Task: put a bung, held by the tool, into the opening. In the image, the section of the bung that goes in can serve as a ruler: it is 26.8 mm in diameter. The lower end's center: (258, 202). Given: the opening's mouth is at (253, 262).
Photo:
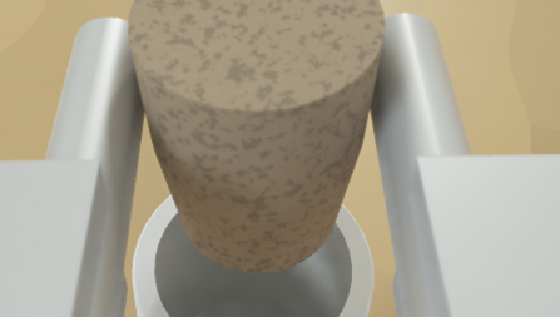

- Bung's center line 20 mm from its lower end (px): (257, 103)
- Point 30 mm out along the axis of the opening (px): (259, 117)
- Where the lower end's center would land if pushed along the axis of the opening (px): (257, 228)
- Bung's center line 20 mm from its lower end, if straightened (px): (263, 104)
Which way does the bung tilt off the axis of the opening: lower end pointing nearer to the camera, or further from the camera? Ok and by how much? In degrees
0 degrees
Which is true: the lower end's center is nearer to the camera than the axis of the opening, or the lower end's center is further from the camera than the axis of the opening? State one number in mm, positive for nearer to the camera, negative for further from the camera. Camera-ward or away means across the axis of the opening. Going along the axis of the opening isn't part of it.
-5
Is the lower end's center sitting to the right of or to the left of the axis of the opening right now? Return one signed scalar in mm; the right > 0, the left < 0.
0
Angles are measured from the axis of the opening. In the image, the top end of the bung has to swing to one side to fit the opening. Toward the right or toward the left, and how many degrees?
Toward the right, 2°
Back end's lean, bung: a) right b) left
b
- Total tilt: 2 degrees
